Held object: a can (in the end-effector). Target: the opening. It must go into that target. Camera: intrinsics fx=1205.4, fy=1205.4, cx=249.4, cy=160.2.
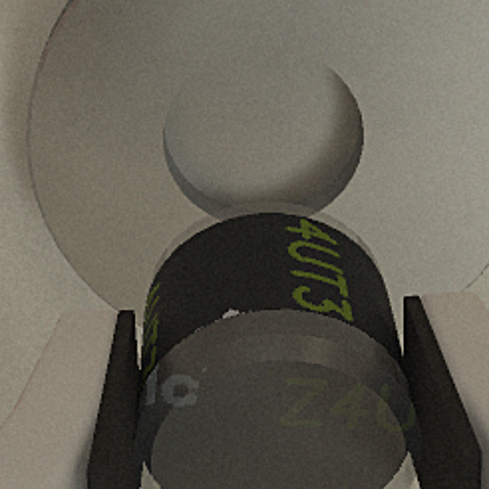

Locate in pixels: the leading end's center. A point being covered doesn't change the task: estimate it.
(265, 299)
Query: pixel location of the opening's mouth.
(263, 140)
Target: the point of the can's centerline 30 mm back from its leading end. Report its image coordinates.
(277, 442)
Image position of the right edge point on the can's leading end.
(369, 290)
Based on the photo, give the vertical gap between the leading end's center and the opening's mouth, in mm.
51 mm
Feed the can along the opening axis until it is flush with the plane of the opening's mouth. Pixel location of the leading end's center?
(253, 140)
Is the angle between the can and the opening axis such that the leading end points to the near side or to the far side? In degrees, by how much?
0°
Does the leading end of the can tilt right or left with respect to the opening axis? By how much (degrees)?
0°
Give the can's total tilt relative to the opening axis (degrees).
0°
